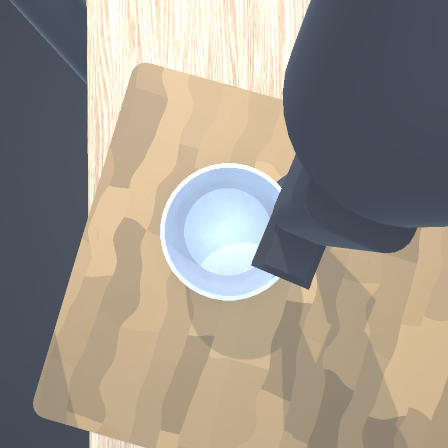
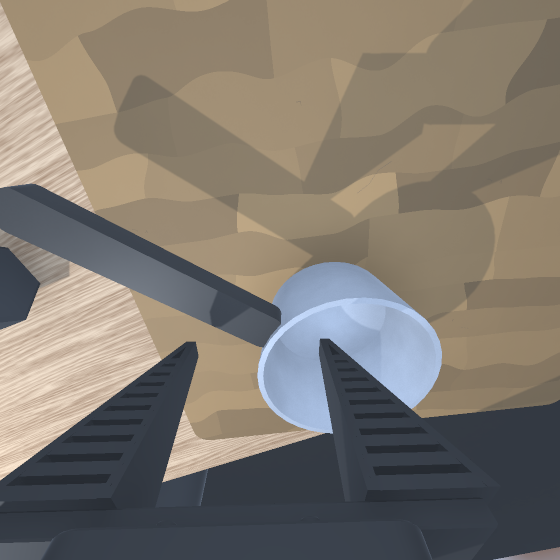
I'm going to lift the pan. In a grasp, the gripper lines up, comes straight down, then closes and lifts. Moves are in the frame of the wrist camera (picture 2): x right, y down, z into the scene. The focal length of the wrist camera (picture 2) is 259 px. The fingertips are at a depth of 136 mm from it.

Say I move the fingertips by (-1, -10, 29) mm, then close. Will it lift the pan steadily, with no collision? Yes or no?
No

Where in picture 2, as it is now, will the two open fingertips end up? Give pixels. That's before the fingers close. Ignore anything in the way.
(210, 321) and (310, 319)

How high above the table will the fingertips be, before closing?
42 mm
